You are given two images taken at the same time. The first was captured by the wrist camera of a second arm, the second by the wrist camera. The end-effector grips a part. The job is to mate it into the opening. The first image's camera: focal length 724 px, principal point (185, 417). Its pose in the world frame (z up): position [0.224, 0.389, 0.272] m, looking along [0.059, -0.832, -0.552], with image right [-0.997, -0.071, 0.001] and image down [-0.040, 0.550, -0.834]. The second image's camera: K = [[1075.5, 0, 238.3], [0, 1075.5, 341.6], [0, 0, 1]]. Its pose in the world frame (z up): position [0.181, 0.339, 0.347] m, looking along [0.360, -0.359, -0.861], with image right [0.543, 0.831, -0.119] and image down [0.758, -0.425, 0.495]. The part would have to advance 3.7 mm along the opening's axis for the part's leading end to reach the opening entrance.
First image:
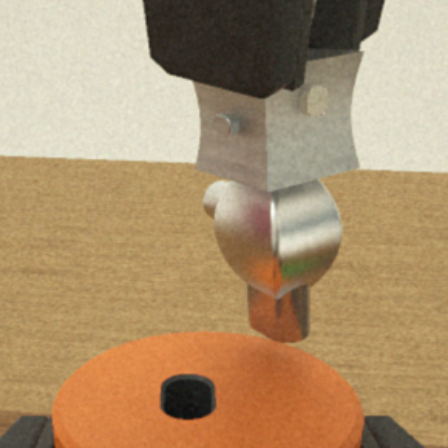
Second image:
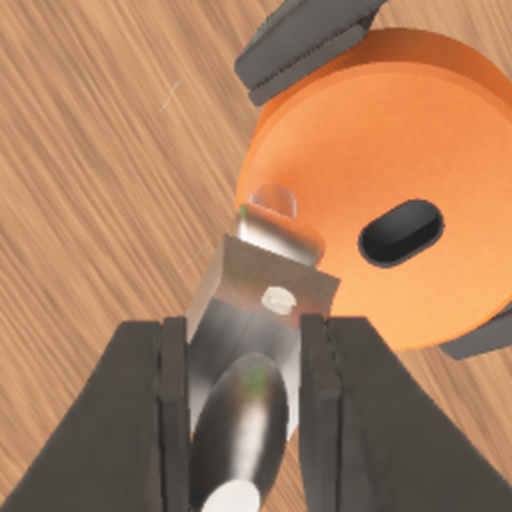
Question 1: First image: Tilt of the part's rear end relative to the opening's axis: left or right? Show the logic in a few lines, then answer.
Tip at (278, 328)
20 mm back along its center line: (274, 175)
If it were straight, that would be at (290, 174)
The difference has a component of 16.0 px left
At about 8.51 px/mm, that's 16.0 / 8.51 = 1.9 mm
Its rear end leans asin(1.9 / 20) = 5° that way, so its tip points right
Answer: Left
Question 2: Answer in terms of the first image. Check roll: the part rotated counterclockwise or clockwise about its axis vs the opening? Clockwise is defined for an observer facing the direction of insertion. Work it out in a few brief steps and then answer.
Across its tip, its midline runs from (262, 334) to (294, 323)
Matched to the opening, that would run from (258, 330) to (298, 327)
So it's rolled about 30° counterclockwise
Answer: Counterclockwise
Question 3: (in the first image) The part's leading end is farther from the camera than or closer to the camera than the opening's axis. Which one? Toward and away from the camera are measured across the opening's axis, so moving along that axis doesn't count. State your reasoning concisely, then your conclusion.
The first image: tip at (278, 328), opening at (187, 395)
The second image: tip at (265, 217), opening at (400, 234)
Let g be the gap along the axis, d the offset away from the first image's camera, and s the offset to the right in the first image
s ≈ 11.2 mm
In the first image it looks 8.9 mm out along the axis: 0.86 g + 0.51 d - 0.04 s = 8.9
In the second image it looks -15.9 mm across the axis (right is positive): -0.87 d - 0.49 s = -15.9
Solving: g = 3.8 mm, d = 12.0 mm
Answer: Farther
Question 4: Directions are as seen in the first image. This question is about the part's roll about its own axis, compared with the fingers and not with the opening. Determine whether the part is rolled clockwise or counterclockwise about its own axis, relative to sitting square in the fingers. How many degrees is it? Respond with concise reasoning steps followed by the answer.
Across its tip, its midline runs from (262, 334) to (294, 323)
Square in the fingers, that would run from (268, 336) to (289, 321)
So it's rolled about 23° clockwise
Answer: Clockwise, 23°
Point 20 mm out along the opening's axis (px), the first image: (188, 236)
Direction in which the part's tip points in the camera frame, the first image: [0.09, 0.84, 0.53]
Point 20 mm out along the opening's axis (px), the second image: (399, 313)
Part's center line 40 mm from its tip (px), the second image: (239, 433)
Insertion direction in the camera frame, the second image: [0.13, -0.50, 0.85]
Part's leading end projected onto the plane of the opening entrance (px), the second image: (268, 205)
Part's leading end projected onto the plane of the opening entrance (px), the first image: (276, 353)
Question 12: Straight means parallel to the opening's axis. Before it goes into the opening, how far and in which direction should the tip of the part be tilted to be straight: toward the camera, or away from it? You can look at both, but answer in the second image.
4° away from the camera
